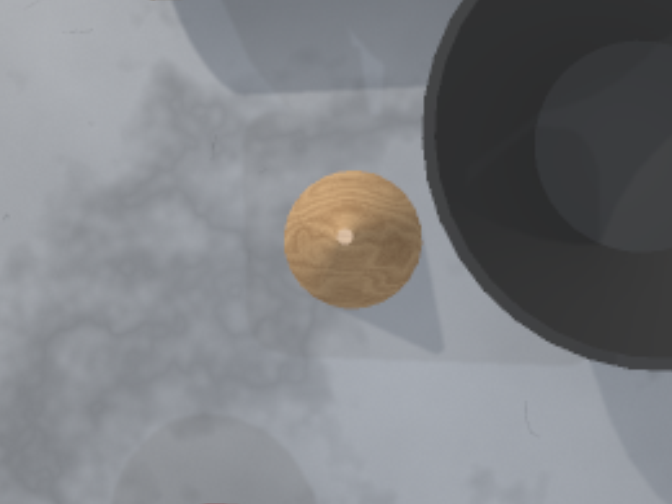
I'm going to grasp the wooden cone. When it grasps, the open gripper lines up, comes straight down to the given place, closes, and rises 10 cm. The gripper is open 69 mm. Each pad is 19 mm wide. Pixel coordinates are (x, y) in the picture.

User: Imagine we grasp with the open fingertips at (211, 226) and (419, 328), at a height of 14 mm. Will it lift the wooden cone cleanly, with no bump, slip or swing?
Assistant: No
